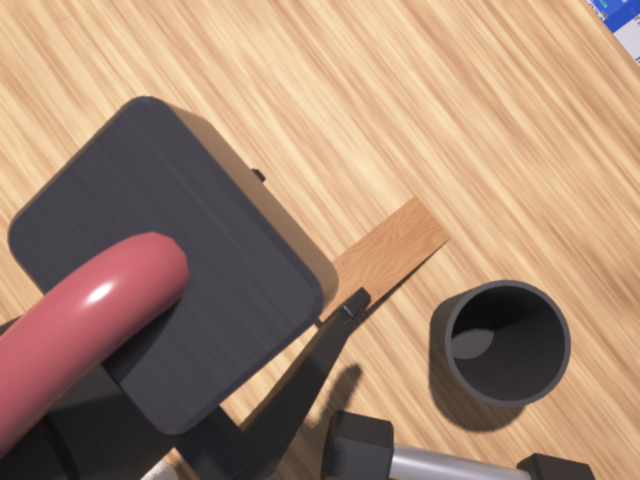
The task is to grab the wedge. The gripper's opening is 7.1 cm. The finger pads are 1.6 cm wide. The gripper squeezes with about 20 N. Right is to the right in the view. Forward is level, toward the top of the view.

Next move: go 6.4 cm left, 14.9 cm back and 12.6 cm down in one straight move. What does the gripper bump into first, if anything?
Nothing
